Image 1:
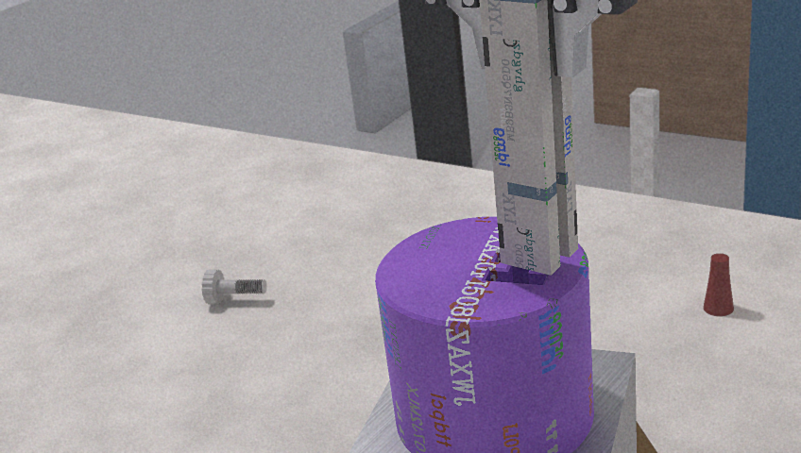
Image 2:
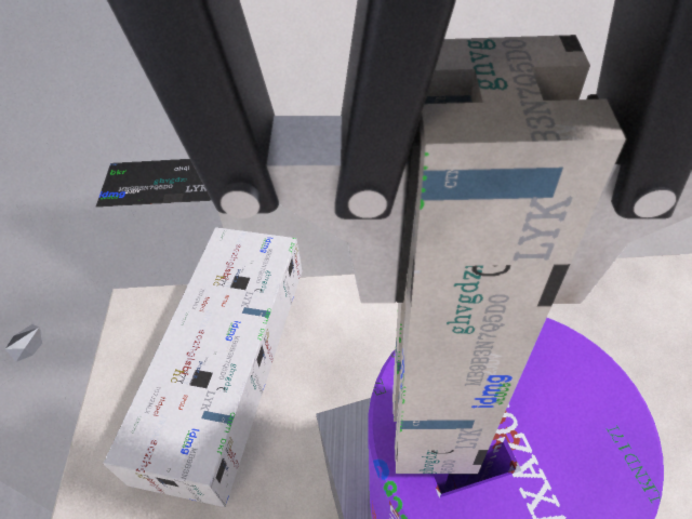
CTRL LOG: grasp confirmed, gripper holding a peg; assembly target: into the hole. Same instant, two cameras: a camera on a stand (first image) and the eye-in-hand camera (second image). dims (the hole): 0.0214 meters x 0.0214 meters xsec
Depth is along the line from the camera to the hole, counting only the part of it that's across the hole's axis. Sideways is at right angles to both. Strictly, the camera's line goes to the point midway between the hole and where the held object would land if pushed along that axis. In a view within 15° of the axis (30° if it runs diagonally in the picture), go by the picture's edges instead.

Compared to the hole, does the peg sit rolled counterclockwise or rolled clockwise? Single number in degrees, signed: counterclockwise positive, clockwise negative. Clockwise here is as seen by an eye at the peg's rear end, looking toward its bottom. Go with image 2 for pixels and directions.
-17
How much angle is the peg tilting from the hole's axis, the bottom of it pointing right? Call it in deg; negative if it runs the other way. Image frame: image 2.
0
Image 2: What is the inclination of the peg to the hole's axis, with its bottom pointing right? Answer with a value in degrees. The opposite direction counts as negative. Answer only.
0
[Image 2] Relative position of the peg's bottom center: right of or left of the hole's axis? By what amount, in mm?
8.0 mm left
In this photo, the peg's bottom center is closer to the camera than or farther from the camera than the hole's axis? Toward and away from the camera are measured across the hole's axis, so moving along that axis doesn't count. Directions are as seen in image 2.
Closer
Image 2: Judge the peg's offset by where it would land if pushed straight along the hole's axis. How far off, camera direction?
3.2 mm too close to the camera.
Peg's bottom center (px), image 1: [539, 255]
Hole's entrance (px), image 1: [519, 266]
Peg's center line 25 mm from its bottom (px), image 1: [535, 194]
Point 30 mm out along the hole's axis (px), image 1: [514, 193]
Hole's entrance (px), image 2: [462, 442]
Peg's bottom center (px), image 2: [433, 433]
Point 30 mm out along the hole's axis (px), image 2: [478, 393]
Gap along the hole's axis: 6.5 mm
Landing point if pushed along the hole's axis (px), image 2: [431, 442]
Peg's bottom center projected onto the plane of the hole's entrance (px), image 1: [540, 271]
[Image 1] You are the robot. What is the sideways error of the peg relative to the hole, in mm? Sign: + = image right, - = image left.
+7.4 mm
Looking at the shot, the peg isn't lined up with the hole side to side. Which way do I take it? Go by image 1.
Left
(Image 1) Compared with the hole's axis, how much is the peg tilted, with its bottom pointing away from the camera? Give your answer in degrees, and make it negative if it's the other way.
0
